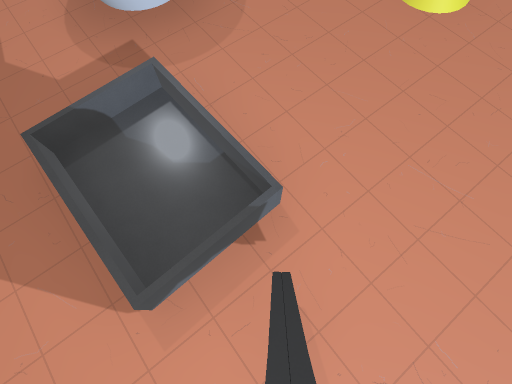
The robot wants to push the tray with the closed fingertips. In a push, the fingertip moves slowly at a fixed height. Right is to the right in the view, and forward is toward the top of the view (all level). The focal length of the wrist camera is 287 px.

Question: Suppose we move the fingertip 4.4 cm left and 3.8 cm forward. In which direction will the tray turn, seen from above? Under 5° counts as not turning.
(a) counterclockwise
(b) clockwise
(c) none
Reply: c
